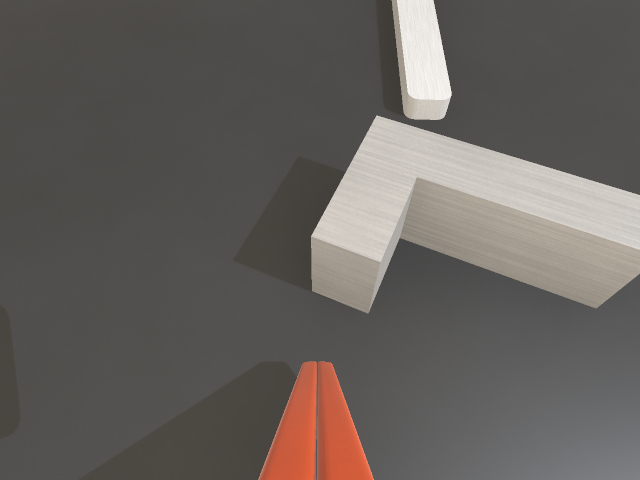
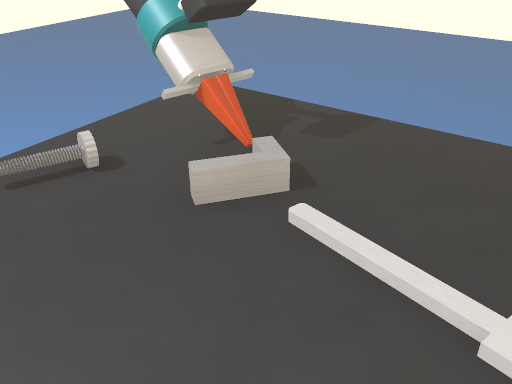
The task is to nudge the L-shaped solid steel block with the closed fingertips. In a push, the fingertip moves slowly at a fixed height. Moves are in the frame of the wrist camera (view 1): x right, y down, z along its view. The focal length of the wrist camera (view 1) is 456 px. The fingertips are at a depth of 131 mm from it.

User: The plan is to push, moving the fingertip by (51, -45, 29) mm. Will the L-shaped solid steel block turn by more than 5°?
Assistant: No
